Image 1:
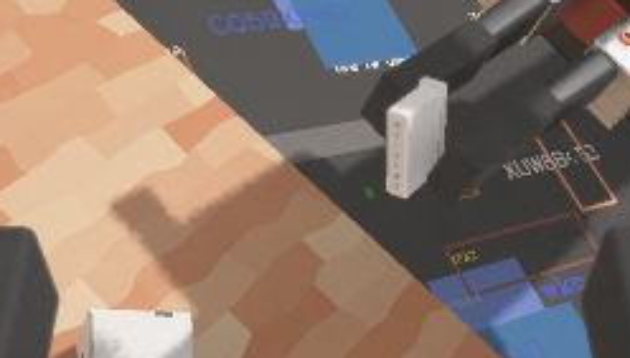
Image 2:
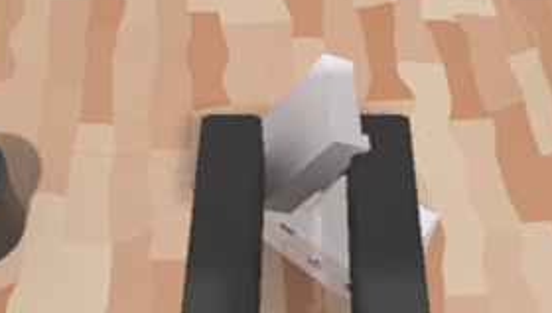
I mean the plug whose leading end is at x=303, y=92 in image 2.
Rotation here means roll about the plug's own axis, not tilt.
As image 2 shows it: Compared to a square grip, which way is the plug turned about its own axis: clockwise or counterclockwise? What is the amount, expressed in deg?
Clockwise, 30°
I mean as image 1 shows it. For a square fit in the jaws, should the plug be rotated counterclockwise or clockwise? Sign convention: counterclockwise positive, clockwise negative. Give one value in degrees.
-30
